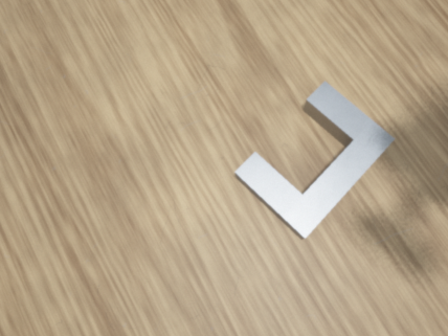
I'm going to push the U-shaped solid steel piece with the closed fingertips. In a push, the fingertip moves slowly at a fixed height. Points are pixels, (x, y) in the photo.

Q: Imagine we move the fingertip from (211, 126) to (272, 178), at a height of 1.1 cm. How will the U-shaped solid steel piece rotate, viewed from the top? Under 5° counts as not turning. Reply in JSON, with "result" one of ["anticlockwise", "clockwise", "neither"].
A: {"result": "anticlockwise"}
